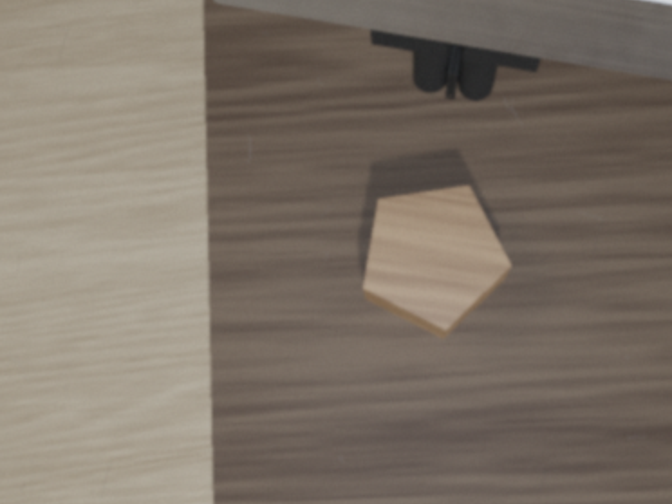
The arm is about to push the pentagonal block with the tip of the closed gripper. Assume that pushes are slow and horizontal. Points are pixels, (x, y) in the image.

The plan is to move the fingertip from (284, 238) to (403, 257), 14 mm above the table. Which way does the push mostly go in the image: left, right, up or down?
right

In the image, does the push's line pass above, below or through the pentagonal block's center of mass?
Through it

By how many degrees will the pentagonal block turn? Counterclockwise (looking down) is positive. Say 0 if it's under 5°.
0
